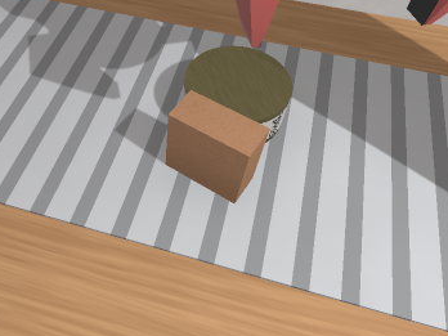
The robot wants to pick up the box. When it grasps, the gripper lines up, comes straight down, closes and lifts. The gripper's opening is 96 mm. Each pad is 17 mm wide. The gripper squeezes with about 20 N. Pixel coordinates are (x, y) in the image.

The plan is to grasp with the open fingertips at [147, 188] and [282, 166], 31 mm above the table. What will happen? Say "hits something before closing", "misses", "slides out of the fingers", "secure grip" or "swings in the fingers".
secure grip
